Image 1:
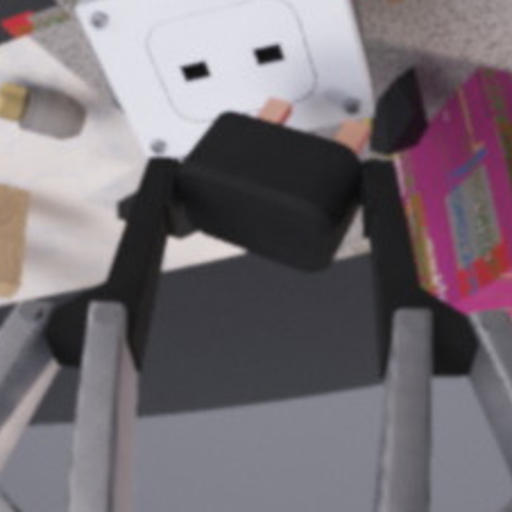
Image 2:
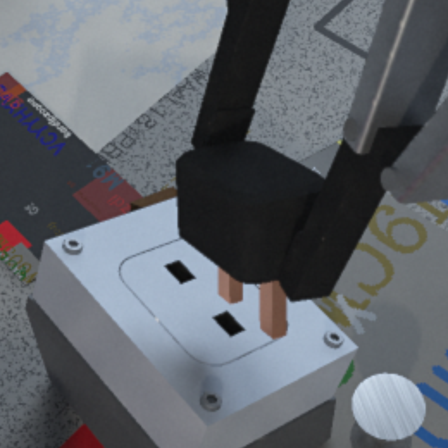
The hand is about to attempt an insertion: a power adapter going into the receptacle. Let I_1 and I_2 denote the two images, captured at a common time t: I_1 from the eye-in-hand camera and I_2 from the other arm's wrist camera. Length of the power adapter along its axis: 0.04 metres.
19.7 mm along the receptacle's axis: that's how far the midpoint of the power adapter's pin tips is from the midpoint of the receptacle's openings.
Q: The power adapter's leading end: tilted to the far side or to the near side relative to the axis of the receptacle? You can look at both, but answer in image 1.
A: Near side
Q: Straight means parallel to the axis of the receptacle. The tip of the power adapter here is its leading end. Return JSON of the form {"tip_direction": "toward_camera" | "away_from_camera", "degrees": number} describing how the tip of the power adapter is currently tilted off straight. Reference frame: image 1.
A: {"tip_direction": "toward_camera", "degrees": 9}
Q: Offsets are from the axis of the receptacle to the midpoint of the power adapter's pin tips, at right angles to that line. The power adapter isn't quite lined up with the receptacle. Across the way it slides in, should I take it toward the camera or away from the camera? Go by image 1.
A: toward
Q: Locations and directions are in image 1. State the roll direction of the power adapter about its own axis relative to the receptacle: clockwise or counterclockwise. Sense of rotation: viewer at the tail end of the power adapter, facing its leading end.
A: Clockwise
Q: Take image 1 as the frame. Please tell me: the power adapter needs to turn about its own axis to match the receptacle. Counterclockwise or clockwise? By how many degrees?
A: Counterclockwise, 15°
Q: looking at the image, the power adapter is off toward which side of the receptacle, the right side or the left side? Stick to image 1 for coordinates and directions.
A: the right side
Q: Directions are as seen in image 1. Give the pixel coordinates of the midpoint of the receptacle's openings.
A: (231, 63)
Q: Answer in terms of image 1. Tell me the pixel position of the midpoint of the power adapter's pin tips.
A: (319, 114)
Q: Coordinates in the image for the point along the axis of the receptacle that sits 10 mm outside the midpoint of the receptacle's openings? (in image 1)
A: (228, 82)
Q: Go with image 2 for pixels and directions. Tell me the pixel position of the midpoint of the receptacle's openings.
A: (204, 297)
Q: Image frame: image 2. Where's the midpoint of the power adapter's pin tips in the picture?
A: (251, 316)
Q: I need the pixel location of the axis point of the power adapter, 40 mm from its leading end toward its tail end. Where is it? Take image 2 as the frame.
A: (249, 166)
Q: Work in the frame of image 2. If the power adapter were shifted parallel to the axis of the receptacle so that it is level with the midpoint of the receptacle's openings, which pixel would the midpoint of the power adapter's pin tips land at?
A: (230, 366)
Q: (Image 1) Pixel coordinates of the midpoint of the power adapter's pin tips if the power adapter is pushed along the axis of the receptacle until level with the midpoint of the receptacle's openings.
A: (319, 74)
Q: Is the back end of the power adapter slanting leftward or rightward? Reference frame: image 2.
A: It slants leftward.
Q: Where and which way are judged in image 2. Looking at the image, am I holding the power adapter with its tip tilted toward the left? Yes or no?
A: No
